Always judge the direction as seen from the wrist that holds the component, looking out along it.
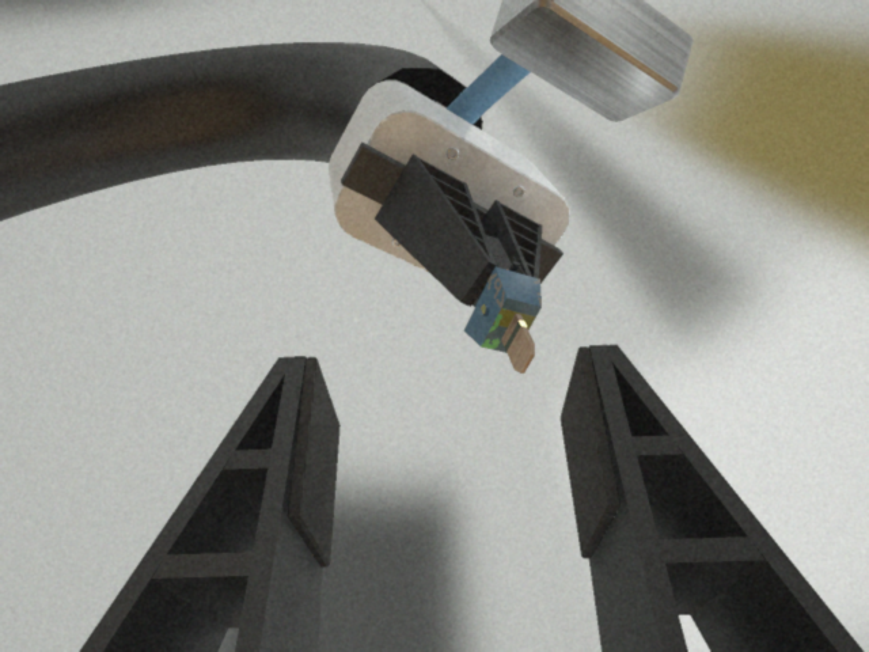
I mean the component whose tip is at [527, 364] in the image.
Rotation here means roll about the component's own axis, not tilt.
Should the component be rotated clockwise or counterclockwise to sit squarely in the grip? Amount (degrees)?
Counterclockwise, 10.3°
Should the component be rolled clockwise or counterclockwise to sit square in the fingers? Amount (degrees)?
Counterclockwise, 10.3°
